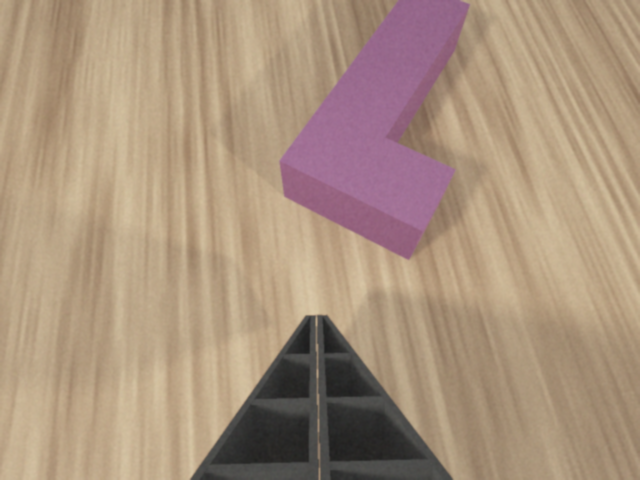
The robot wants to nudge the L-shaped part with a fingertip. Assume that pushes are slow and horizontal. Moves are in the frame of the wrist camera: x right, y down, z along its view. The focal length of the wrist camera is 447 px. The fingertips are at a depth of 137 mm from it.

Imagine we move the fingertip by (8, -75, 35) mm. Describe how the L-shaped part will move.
It slides, and turns clockwise by about 10° (seen from above).

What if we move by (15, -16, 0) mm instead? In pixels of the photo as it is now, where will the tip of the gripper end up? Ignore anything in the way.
(366, 284)

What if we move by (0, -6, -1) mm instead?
(316, 320)
